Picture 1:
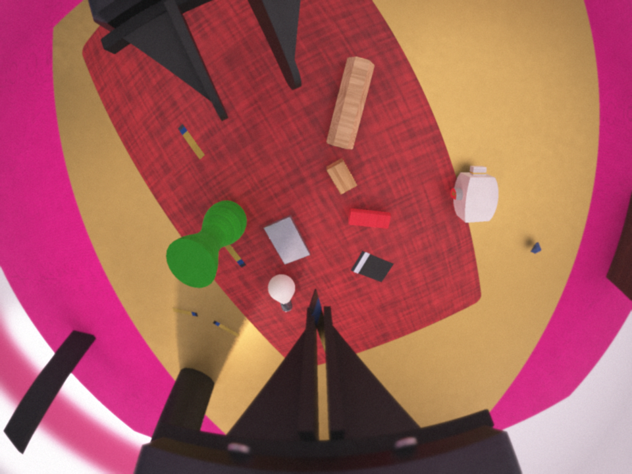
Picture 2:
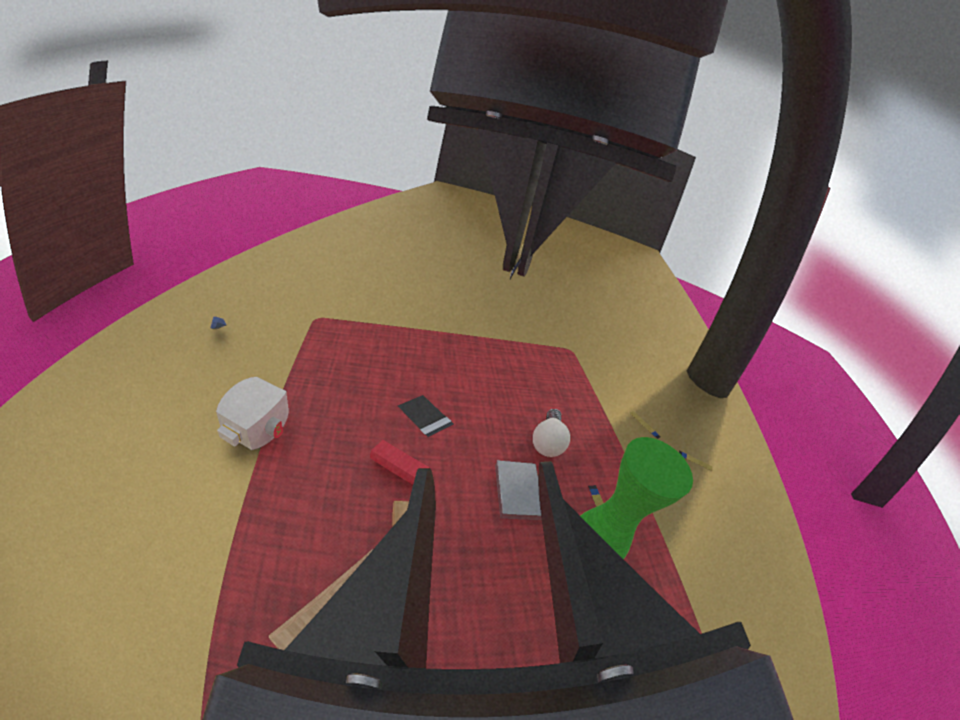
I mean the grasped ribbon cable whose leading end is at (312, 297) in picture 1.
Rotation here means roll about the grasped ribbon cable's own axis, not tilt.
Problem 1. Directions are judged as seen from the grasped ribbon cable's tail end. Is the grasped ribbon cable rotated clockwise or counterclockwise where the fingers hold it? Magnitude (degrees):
15 degrees counterclockwise
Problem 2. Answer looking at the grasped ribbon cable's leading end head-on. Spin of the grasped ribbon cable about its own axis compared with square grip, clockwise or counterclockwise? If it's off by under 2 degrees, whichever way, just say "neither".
Clockwise
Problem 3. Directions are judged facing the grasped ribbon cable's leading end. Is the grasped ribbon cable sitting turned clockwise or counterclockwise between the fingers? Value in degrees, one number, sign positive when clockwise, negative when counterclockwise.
15
